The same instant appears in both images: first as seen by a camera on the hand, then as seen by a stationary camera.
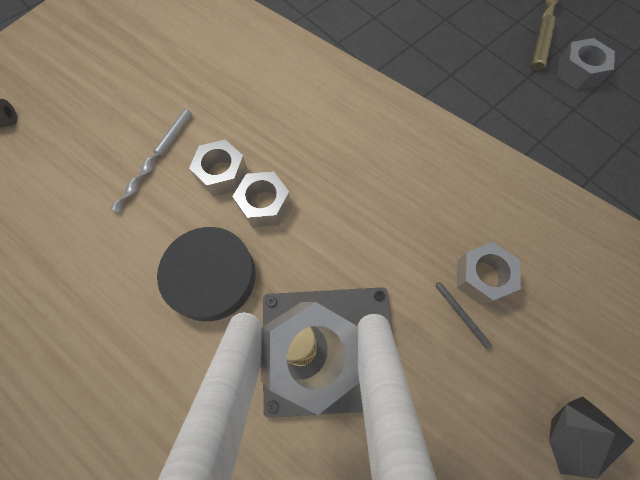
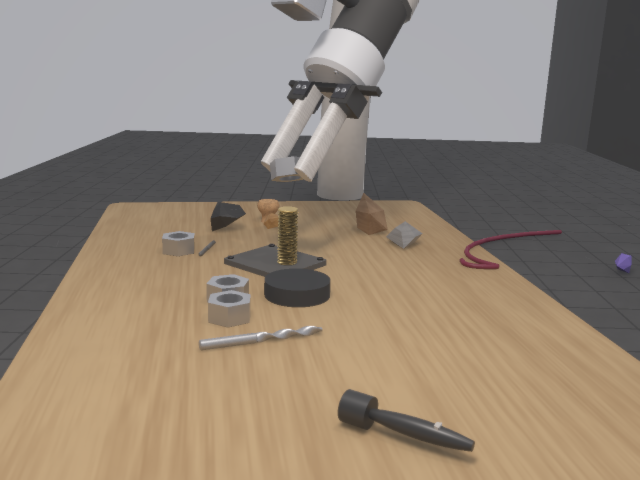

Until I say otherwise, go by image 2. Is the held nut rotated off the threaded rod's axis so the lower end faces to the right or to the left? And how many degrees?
right, 6°
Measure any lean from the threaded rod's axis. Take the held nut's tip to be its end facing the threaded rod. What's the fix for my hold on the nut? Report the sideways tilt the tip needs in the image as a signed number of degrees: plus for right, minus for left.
-6°
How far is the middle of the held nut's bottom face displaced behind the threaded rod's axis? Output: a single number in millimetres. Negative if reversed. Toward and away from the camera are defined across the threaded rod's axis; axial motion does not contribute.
8.9
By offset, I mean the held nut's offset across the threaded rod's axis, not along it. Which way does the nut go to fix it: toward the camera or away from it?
Toward the camera, 8.9 mm.
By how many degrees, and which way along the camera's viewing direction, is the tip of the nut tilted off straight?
22° toward the camera
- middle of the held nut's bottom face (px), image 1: (302, 351)
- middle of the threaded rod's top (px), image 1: (293, 339)
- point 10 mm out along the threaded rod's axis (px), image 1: (292, 336)
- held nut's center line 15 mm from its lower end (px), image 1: (314, 356)
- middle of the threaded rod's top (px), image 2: (288, 208)
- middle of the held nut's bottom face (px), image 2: (290, 178)
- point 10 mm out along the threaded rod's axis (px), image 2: (288, 198)
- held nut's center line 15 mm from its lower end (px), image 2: (288, 163)
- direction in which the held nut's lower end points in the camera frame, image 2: [0.10, 0.99, -0.10]
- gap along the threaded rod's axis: 27.8 mm
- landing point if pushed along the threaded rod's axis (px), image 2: (289, 206)
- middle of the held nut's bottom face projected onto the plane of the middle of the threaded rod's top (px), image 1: (305, 355)
